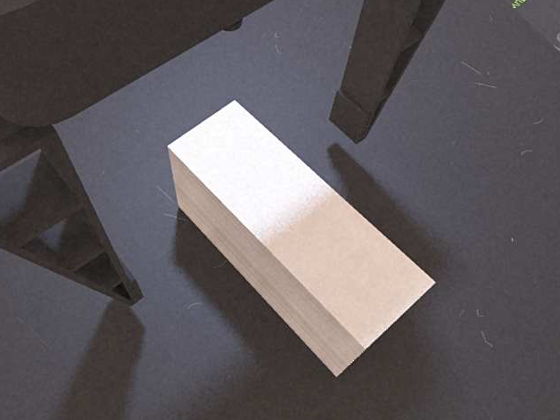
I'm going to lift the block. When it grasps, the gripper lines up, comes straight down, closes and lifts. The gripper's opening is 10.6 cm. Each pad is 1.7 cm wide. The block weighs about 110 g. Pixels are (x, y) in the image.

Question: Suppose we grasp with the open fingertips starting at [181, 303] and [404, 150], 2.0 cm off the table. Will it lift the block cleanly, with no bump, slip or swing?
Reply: Yes
